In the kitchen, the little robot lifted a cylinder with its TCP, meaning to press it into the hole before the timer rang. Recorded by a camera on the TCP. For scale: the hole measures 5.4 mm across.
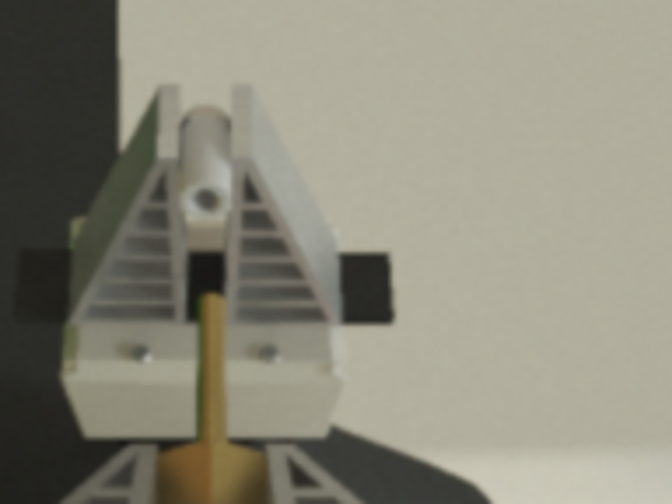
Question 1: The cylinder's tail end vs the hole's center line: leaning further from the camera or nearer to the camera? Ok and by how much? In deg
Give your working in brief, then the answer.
If it were straight, the cylinder would be seen about 49° from end-on
It's seen about 54° from end-on
Its tail end leans 54 - 49 = 5° further from the camera, so its tip points nearer to the camera
Final answer: 5° further
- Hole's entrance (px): x=204, y=201
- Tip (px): x=211, y=302
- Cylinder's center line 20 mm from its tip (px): x=211, y=401
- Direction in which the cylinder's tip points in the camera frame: [-0.01, -0.82, 0.57]
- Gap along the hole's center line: 25.7 mm
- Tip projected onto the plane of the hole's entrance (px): x=212, y=201
